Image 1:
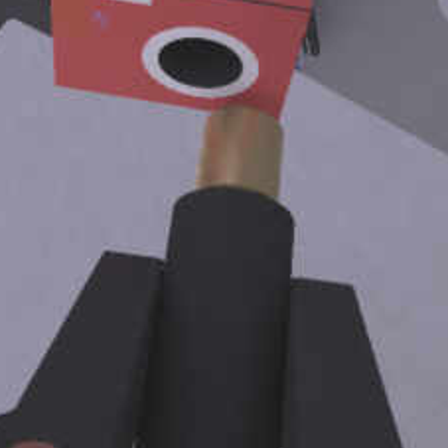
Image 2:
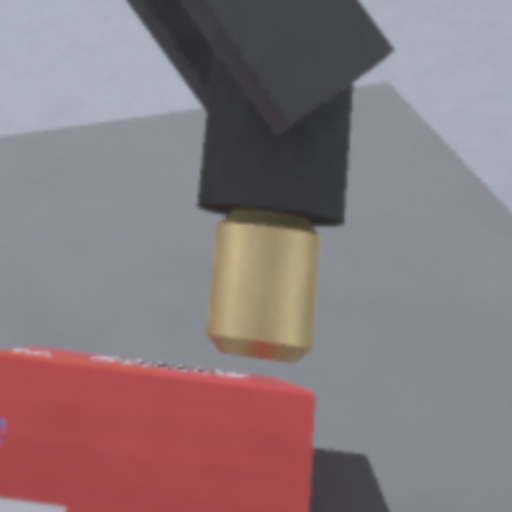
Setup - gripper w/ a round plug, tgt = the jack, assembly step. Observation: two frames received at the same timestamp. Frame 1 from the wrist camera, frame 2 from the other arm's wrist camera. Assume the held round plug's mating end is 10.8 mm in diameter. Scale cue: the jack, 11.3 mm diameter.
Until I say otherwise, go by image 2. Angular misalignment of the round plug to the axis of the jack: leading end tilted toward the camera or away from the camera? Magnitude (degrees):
0°
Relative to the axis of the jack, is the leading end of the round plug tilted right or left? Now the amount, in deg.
Left, 1°
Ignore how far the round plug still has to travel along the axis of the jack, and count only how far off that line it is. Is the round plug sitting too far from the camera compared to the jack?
Yes
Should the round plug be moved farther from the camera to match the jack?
No
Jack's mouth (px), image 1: (200, 63)
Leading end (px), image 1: (244, 119)
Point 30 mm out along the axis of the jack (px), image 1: (163, 295)
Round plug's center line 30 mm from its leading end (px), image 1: (218, 353)
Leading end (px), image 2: (257, 358)
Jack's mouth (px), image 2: (169, 366)
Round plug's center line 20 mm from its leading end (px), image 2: (274, 157)
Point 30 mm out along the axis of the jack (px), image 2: (200, 55)
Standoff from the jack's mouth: 1.7 mm
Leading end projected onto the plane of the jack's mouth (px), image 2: (256, 376)
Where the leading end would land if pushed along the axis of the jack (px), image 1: (245, 108)
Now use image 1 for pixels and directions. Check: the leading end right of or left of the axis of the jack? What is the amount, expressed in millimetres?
Right, 6.8 mm
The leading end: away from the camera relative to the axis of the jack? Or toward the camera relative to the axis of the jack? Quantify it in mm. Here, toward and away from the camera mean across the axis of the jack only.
Away, 9.0 mm
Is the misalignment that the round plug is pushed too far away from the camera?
Yes
